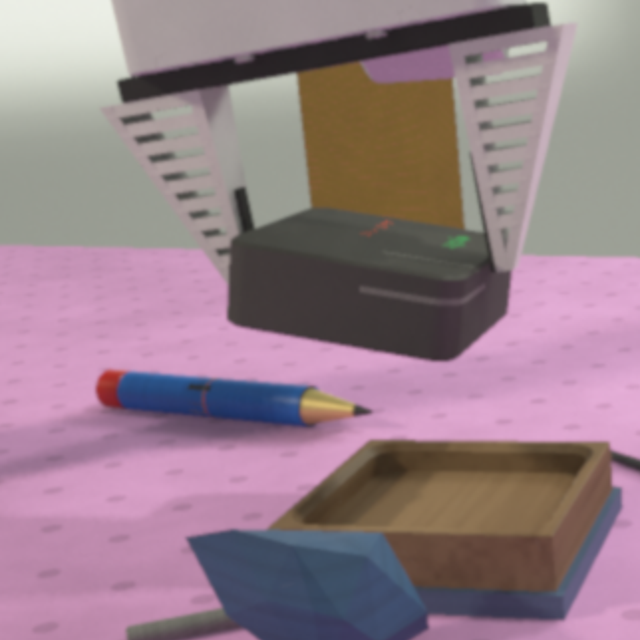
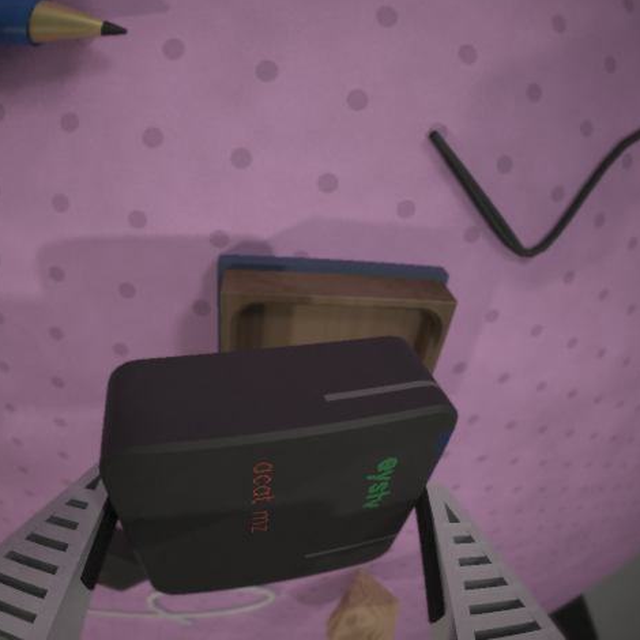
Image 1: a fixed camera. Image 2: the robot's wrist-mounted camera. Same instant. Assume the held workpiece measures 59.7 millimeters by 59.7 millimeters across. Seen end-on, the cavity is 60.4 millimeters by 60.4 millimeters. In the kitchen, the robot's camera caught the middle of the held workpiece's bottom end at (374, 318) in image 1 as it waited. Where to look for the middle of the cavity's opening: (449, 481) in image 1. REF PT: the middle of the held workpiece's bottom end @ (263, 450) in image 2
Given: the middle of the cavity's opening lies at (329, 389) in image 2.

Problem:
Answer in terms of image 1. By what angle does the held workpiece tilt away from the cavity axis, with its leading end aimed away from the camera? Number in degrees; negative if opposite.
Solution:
3

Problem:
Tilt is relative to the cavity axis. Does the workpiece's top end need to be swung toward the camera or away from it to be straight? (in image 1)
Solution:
The top end needs to be swung away from the camera.

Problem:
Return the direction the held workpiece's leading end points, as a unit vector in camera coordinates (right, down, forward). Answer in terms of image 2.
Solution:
[-0.19, -0.54, 0.82]

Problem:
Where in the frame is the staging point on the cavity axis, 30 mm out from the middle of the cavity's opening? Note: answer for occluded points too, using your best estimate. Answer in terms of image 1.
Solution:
(439, 366)

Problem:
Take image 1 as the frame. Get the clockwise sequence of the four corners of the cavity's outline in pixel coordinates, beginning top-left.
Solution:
(290, 521), (378, 443), (591, 445), (537, 527)

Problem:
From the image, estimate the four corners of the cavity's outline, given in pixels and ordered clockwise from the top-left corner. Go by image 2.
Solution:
(236, 306), (441, 314), (394, 447), (234, 447)

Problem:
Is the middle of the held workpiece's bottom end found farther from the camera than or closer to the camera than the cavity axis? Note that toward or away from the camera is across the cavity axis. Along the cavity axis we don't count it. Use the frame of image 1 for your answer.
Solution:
farther

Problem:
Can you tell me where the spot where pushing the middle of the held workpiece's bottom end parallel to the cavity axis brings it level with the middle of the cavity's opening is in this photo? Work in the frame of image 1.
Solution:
(388, 459)

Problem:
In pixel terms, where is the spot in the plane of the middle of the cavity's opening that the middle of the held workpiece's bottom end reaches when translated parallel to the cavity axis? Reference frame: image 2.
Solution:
(262, 346)

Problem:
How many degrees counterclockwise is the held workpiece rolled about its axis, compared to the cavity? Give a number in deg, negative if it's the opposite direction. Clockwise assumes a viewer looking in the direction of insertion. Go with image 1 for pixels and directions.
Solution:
1

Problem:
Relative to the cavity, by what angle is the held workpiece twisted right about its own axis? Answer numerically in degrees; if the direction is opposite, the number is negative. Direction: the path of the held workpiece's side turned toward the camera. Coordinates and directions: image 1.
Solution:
1

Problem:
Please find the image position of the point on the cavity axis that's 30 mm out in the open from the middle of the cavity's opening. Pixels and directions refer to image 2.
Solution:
(343, 464)

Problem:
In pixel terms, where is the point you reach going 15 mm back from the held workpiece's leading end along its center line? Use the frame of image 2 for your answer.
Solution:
(278, 506)

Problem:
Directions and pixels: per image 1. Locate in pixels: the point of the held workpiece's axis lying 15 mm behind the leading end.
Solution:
(378, 261)

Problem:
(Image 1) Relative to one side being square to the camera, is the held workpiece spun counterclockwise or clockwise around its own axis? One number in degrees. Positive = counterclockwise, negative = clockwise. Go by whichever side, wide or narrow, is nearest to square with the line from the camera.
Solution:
-18
